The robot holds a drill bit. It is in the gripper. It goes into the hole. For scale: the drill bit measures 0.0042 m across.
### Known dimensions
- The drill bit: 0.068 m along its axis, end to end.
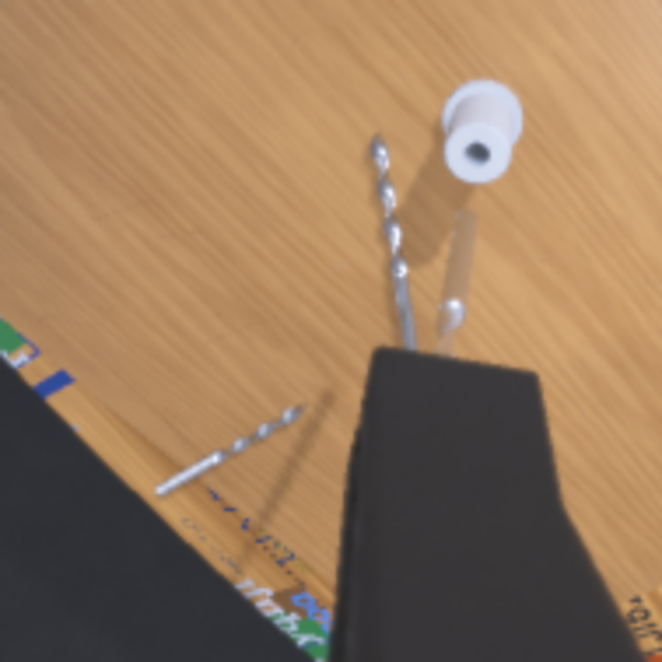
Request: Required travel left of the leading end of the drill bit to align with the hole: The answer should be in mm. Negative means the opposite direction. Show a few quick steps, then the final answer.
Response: Leading end at (467, 218), hole at (477, 154)
Gap along the axis ≈ 29.1 mm
Pushed straight in, it lands at (477, 152)
Its miss has a component of 0.2 px right
Scale that way ≈ 4.82 px/mm
Offset = 0.2 / 4.82 = 0.0 mm
Answer: 0.0
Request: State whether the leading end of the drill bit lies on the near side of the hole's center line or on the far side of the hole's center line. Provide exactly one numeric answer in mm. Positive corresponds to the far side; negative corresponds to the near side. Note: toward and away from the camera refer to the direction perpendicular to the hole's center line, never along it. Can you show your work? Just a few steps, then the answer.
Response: Leading end at (467, 218), hole at (477, 154)
Gap along the axis ≈ 29.1 mm
Pushed straight in, it lands at (477, 152)
Its miss has a component of 2.6 px to the near side
Scale that way ≈ 4.31 px/mm
Offset = 2.6 / 4.31 = 0.6 mm
Answer: -0.6
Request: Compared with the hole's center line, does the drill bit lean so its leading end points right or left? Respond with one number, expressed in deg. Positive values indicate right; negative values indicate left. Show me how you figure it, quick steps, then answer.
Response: Leading end at (467, 218)
30 mm back along its center line: (452, 311)
If it were straight, that would be at (452, 311)
The difference has a component of 0.0 px right
At about 6.52 px/mm, that's 0.0 / 6.52 = 0.0 mm
Its back end leans asin(0.0 / 30) = 0° that way
Answer: 0
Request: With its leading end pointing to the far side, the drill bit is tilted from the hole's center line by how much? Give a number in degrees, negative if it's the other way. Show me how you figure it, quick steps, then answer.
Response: If it were straight, the drill bit would be seen about 29° from end-on
It's seen about 29° from end-on
Its back end leans 29 - 29 = 0°
Answer: 0
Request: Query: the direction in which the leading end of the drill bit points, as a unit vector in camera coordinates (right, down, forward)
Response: [0.11, -0.66, 0.74]
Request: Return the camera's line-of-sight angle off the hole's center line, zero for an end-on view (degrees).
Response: 25
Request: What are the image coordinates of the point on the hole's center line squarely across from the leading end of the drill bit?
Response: (466, 221)
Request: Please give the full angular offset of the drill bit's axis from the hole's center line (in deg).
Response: 0
